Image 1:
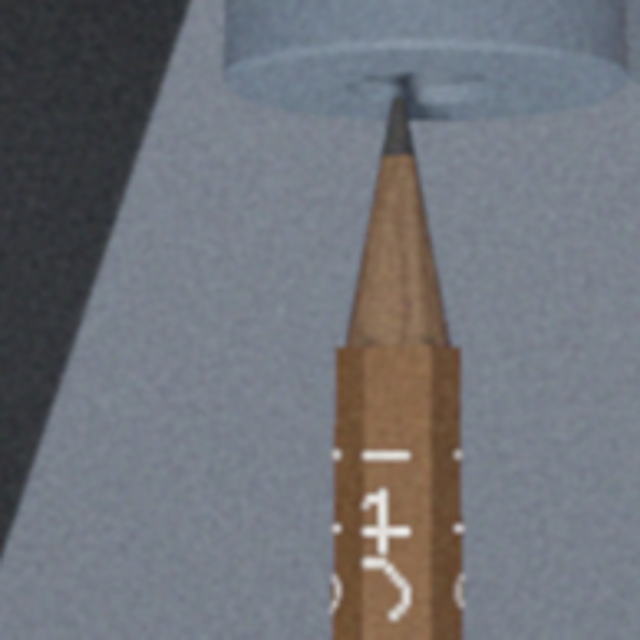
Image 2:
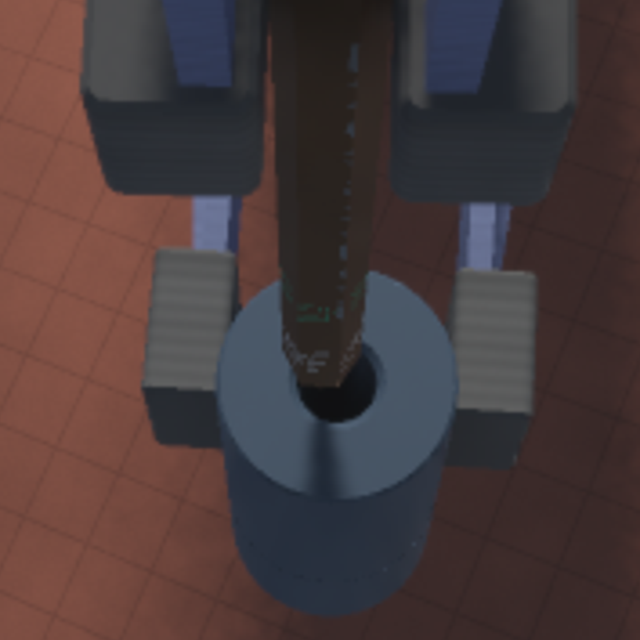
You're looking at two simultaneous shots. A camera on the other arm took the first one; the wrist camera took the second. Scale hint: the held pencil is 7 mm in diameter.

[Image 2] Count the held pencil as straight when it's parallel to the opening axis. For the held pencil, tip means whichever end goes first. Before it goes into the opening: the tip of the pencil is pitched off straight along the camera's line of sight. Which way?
Away from the lens

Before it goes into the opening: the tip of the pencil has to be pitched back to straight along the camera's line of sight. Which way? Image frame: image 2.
Toward the lens

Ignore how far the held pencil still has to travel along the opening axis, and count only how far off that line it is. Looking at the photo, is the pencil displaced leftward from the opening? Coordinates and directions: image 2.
Yes
